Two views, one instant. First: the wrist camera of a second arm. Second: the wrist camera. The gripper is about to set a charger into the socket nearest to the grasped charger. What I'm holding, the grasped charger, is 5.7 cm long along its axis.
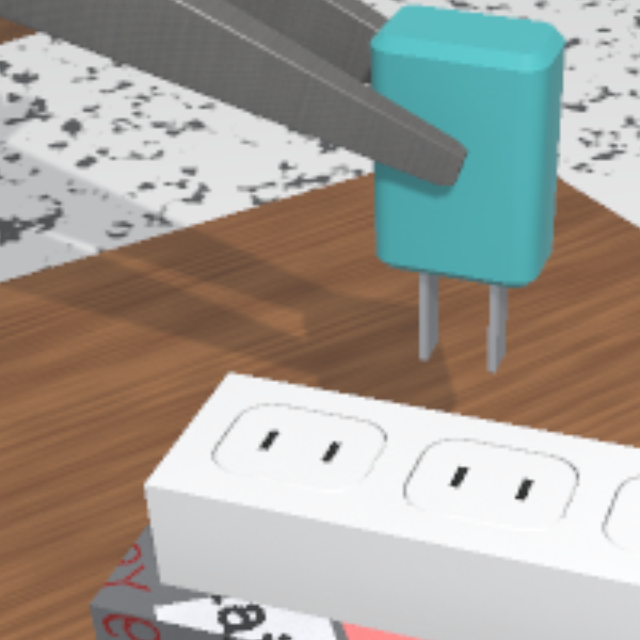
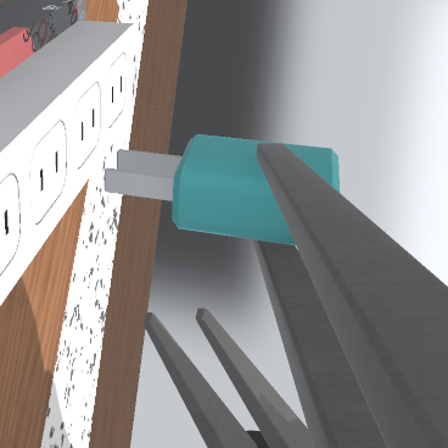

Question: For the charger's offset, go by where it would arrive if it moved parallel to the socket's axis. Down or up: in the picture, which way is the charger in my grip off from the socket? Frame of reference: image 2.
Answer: up
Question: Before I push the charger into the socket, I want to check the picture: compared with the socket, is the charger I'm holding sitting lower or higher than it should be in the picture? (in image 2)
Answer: higher
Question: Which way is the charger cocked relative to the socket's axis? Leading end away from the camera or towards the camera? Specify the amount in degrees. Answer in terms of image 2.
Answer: 0°
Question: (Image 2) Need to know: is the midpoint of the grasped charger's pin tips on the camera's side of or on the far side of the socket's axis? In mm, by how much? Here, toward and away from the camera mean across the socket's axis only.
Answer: camera's side, 10.3 mm
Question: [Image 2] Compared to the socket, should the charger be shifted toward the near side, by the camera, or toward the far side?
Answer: Toward the far side, 10.3 mm.
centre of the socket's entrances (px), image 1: (491, 483)
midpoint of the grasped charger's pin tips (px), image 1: (462, 358)
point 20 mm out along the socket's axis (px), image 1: (495, 389)
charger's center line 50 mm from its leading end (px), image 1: (467, 73)
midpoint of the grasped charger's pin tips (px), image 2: (111, 169)
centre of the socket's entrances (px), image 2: (49, 170)
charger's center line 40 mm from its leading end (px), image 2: (265, 189)
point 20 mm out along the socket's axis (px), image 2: (116, 179)
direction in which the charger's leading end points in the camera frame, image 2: [-0.95, -0.11, 0.30]
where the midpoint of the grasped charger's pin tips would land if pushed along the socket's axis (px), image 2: (38, 160)
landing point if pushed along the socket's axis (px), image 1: (460, 455)
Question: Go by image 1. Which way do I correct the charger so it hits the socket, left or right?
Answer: right
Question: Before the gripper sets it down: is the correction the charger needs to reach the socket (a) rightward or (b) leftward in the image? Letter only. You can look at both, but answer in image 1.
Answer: a
